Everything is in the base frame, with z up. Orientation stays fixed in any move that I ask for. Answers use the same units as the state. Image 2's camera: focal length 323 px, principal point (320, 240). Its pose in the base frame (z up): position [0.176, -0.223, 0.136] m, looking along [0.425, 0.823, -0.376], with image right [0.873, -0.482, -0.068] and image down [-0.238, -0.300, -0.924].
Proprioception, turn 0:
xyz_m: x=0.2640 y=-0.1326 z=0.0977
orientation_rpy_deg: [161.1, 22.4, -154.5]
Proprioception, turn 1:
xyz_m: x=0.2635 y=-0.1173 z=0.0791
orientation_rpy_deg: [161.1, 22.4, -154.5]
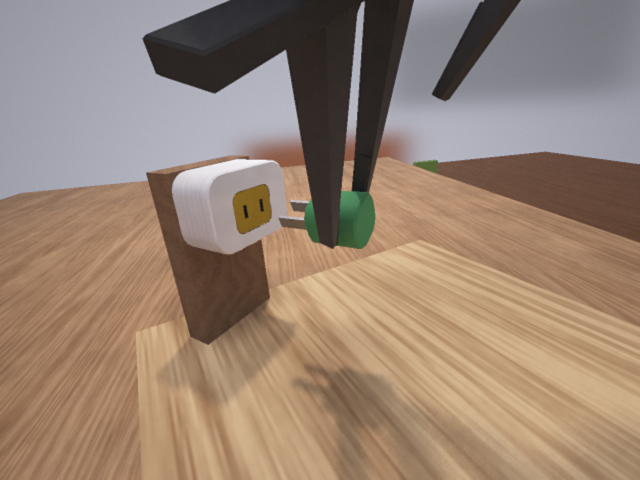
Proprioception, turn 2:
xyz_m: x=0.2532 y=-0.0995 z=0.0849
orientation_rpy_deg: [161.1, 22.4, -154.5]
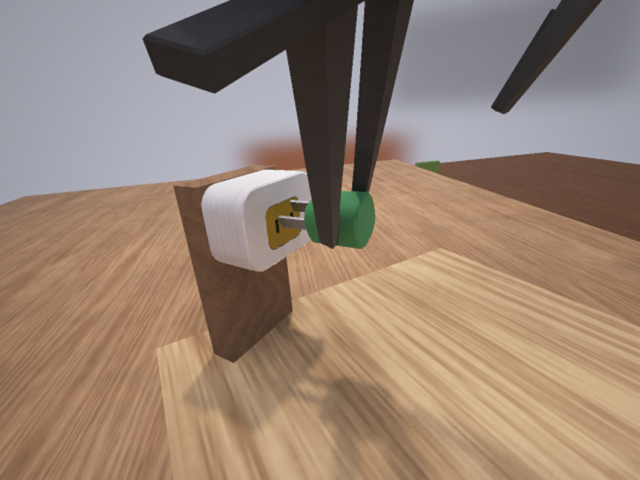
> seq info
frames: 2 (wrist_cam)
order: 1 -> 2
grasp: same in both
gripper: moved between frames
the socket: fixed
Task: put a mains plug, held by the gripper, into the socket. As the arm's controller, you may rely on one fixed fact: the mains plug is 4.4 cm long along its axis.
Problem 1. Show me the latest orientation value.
[161.1, 22.4, -154.5]
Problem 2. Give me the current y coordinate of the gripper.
-0.0995 m
